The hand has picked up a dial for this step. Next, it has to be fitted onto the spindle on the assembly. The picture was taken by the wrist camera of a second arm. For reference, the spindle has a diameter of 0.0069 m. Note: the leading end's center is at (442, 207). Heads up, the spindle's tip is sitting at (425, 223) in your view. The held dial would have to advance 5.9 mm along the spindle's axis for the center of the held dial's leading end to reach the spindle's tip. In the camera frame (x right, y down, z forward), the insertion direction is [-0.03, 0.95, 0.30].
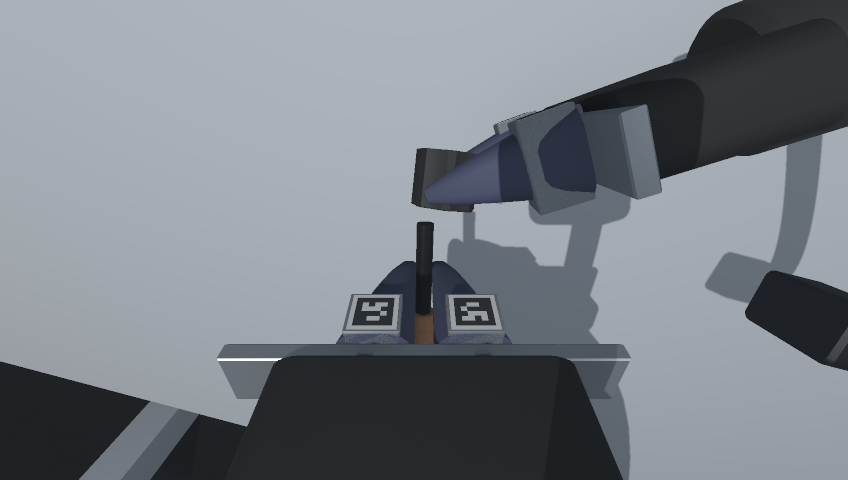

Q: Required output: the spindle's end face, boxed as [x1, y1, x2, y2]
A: [416, 221, 433, 225]
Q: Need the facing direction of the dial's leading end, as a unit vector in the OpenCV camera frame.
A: [-0.11, 0.98, 0.19]
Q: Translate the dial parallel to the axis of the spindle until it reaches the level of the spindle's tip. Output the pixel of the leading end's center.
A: (442, 221)
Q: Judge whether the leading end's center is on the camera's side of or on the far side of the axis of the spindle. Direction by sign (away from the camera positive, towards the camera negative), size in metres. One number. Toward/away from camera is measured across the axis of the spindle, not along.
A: +0.0041
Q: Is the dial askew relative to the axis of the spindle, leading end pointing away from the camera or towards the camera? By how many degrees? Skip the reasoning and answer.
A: 7 degrees towards
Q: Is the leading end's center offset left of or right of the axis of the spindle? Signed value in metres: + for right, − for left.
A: +0.0068
